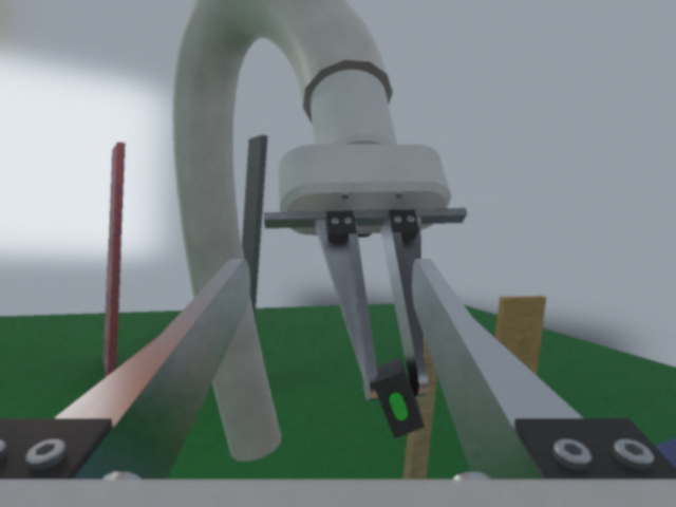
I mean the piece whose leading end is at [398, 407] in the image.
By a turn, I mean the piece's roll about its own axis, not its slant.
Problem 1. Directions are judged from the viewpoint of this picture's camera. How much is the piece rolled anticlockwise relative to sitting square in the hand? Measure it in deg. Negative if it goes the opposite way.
19
